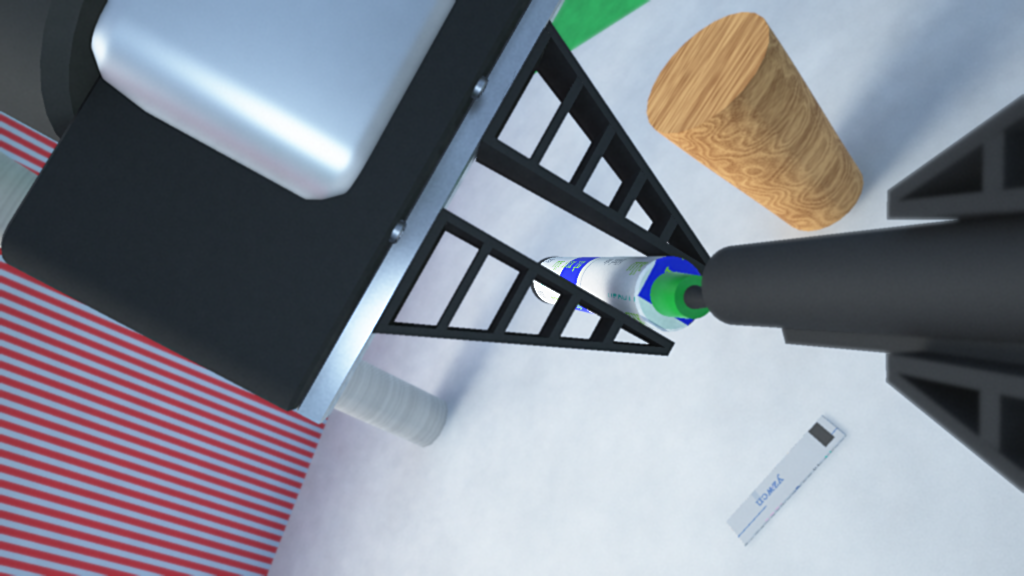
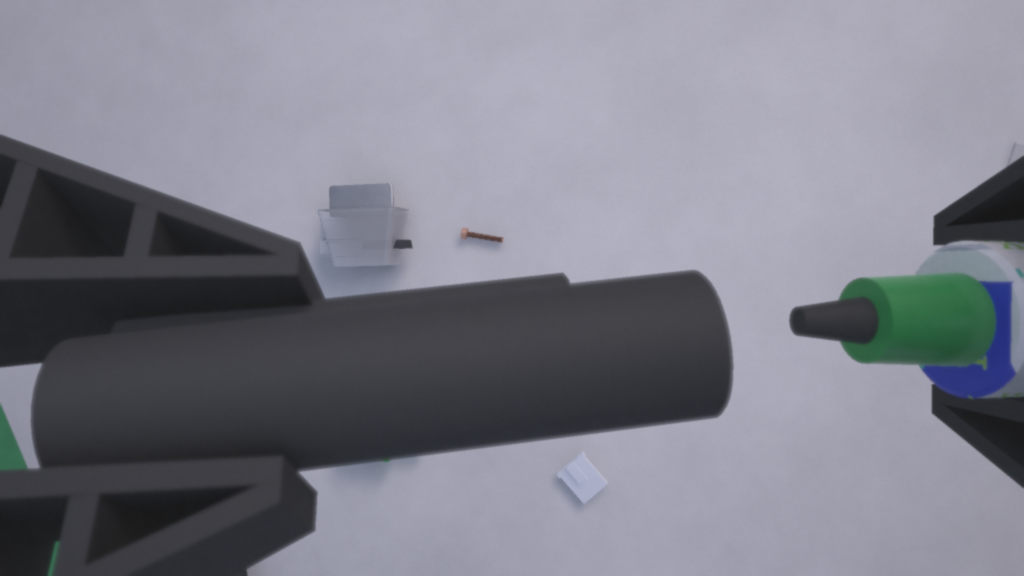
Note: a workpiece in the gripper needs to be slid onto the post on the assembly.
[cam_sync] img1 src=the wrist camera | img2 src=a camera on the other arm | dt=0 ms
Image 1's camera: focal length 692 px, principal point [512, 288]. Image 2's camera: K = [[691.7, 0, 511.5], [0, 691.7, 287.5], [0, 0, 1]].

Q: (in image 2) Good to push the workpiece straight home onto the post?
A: No. Swing the workpiece's tail end 6° toward the top of the picture and 5° to the near side, pivoting on its leading end. Shift the workpiece 0.20 cm toward the top of the picture and 0.30 cm to the far side. Then slide it straight on.
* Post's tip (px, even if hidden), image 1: [712, 299]
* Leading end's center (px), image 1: [734, 285]
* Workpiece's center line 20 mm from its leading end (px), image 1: [822, 282]
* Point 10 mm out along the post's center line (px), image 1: [740, 302]
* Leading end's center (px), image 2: [704, 343]
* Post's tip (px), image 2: [797, 321]
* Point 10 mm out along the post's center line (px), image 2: [702, 322]
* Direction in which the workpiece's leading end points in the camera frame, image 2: [0.99, -0.11, 0.08]
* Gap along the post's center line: 1.13 cm
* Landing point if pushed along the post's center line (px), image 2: [816, 341]
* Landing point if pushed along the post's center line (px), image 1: [703, 283]
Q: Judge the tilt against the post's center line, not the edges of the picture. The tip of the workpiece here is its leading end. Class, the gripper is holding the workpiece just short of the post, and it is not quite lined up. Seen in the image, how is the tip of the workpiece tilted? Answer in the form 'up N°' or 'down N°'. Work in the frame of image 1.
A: down 4°
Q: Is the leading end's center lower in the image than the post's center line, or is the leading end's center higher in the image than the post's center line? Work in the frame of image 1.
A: Higher
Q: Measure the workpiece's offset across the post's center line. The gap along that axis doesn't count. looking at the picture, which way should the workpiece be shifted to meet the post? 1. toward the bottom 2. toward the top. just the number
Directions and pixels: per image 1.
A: 1
